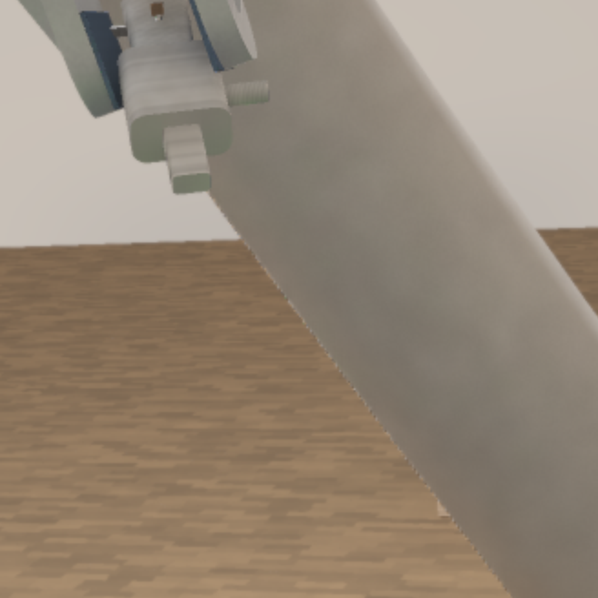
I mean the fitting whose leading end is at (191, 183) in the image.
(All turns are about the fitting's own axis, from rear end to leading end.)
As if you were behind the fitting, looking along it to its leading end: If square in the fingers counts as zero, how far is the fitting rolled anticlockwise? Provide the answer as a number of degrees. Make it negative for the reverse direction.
19
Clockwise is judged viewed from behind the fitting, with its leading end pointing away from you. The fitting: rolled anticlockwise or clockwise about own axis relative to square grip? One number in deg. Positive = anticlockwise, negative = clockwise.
19
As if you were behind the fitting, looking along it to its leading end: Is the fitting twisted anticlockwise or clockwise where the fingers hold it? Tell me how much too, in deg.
19° anticlockwise
